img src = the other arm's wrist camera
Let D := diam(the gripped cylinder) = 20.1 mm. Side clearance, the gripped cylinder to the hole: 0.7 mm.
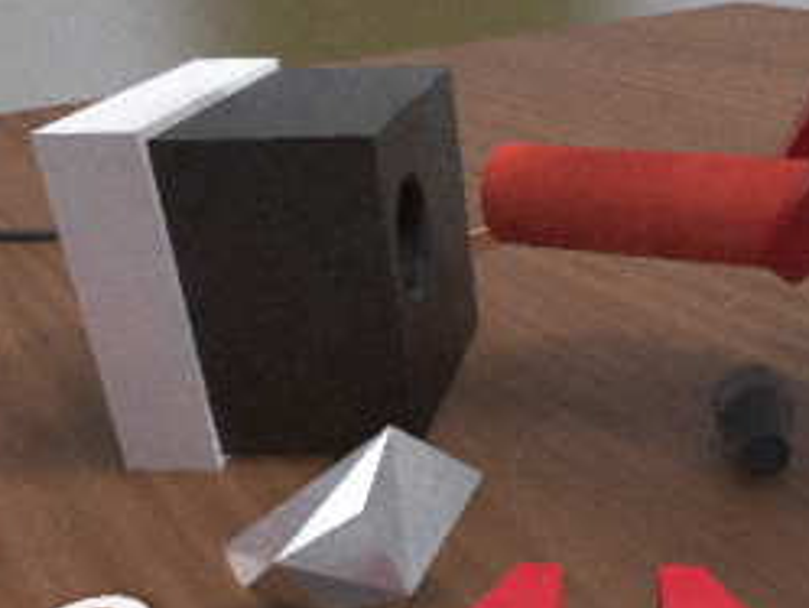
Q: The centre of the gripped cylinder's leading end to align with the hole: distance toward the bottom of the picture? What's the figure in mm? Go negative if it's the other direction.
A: 8.1
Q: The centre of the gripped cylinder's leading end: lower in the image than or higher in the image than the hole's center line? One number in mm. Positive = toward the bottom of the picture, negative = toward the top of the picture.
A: -8.1
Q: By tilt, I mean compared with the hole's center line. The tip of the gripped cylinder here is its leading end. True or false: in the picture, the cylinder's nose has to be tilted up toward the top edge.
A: False
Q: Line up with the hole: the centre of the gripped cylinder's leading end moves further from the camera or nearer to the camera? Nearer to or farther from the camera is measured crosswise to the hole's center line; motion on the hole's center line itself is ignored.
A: Nearer
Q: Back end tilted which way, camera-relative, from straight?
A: Toward the camera.
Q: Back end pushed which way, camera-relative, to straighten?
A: Away from the camera.
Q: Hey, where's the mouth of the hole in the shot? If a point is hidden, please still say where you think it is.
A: (414, 236)
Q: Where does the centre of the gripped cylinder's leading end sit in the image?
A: (506, 193)
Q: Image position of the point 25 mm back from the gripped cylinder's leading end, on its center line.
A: (617, 202)
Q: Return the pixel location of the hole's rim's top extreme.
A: (411, 180)
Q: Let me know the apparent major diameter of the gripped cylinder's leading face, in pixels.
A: 100
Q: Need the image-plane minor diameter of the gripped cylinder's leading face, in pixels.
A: 50
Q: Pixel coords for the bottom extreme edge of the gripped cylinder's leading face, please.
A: (505, 243)
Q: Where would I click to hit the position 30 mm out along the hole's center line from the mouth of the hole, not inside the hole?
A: (566, 234)
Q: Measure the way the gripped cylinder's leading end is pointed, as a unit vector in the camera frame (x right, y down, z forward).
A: [-0.90, -0.16, 0.40]
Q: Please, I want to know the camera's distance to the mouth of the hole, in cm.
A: 22.9 cm
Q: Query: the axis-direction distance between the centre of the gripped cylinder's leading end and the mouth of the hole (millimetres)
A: 16.2
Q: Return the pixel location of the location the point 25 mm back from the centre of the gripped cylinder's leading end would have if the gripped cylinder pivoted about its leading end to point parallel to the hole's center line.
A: (628, 191)
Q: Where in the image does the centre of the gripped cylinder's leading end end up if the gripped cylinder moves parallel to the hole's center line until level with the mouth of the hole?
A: (428, 195)
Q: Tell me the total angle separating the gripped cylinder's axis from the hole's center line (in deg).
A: 21.0
